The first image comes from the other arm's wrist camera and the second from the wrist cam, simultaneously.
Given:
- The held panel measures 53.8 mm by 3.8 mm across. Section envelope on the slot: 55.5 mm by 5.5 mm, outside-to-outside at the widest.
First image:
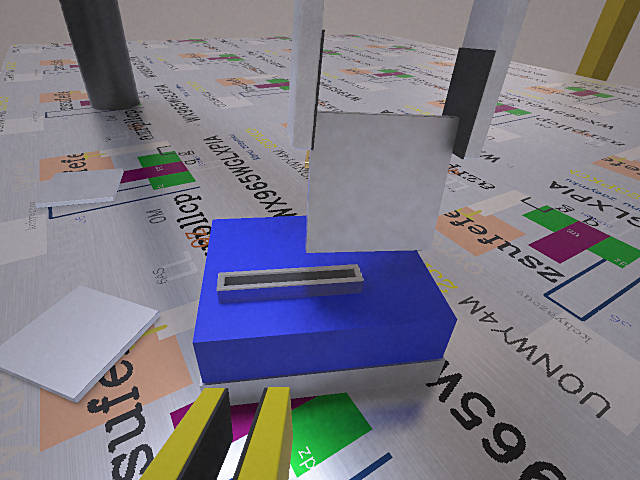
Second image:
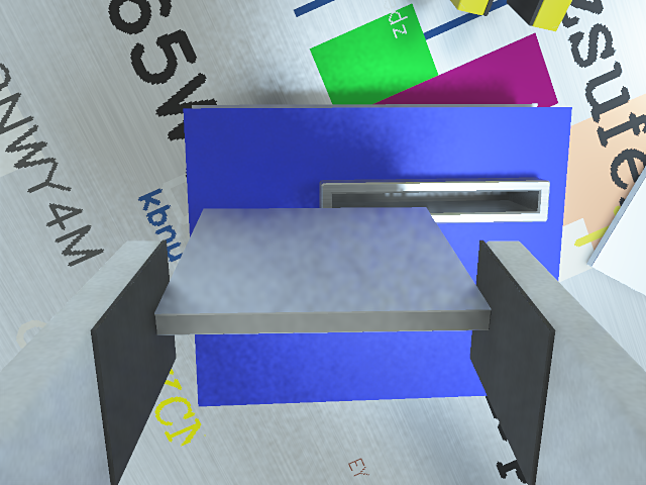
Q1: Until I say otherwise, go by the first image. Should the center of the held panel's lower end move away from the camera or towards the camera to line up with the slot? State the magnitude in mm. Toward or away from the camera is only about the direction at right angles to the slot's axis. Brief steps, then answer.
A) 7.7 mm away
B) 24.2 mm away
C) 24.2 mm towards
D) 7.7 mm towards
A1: The first image: leading end at (368, 249), slot at (291, 276)
The second image: leading end at (315, 215), slot at (437, 203)
Let g be the gap along the axis, d the offset away from the first image's camera, and s the offset to the right in the first image
s ≈ 31.9 mm
In the first image it looks 10.8 mm out along the axis: 0.75 g + 0.66 d - 0.09 s = 10.8
In the second image it looks 17.0 mm across the axis (down is positive): 0.96 d + 0.3 s = 17.0
Solving: g = 11.4 mm, d = 7.7 mm
Answer: D
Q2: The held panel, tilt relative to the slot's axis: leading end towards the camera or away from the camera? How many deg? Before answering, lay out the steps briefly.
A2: Leading end at (368, 249)
50 mm back along its center line: (385, 127)
If it were straight, that would be at (387, 133)
The difference has a component of 7.8 px away from the camera
At about 0.99 px/mm, that's 7.8 / 0.99 = 7.9 mm
Its rear end leans asin(7.9 / 50) = 9° that way, so its leading end points towards the camera
Answer: towards, 9°
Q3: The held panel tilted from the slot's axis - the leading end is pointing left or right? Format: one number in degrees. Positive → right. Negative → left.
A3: 0
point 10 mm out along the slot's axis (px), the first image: (291, 257)
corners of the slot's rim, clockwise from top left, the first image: (224, 276), (353, 268), (356, 276), (223, 285)
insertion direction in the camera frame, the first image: [-0.04, 0.81, 0.59]
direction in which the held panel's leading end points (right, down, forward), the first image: [-0.06, 0.89, 0.45]
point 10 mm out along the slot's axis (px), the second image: (447, 208)
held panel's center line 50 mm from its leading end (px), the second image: (323, 309)
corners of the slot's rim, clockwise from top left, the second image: (332, 194), (539, 191), (538, 211), (332, 215)
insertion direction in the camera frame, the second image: [-0.07, -0.21, 0.98]
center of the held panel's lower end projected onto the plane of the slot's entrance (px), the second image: (312, 208)
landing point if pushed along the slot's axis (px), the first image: (365, 270)
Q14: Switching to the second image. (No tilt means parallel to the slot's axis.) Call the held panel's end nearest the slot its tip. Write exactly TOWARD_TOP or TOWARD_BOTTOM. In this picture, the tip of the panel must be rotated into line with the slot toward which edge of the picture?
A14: TOWARD_BOTTOM
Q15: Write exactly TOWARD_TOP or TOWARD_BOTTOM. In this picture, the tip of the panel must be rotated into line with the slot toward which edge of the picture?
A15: TOWARD_BOTTOM
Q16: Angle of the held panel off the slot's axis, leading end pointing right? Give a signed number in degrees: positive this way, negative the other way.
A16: +2
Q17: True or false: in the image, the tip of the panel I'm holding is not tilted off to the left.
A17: True
